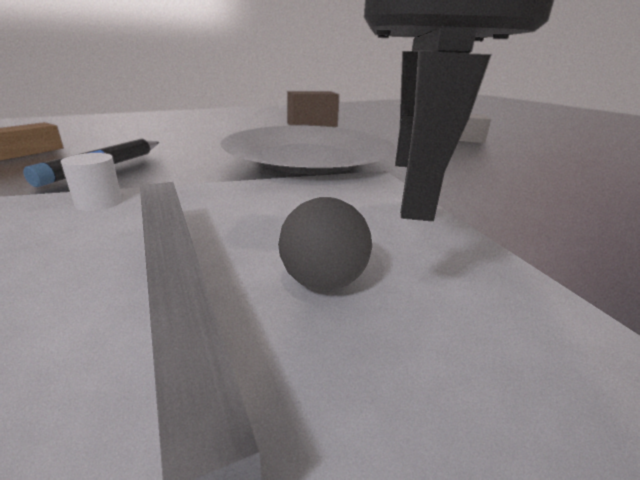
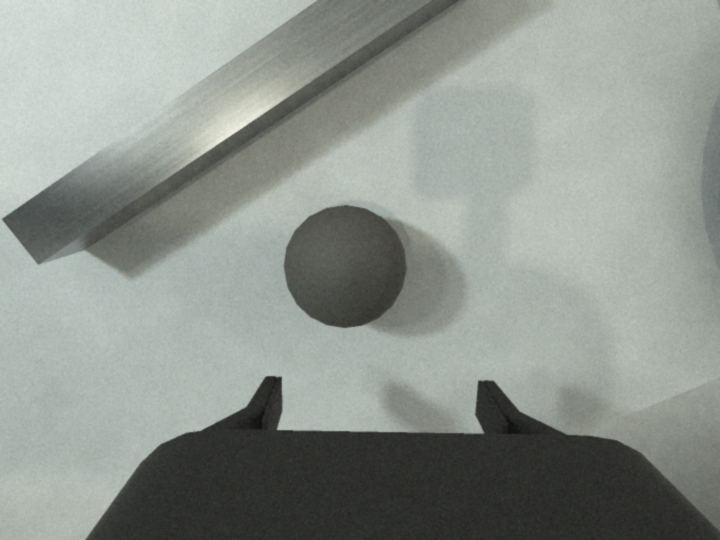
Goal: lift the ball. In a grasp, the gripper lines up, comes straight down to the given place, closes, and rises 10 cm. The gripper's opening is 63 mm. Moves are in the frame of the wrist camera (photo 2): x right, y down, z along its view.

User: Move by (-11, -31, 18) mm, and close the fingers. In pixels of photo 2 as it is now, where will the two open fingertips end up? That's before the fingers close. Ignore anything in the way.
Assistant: (260, 295) and (433, 299)

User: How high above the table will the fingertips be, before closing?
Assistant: 25 mm

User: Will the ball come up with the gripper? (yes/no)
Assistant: yes
